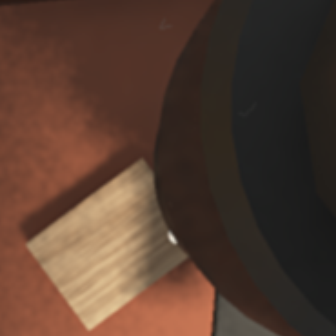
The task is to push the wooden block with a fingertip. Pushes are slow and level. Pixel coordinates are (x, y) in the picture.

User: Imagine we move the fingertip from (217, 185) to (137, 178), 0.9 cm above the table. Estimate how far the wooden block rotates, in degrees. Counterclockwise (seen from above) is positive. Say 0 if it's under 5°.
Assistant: 28
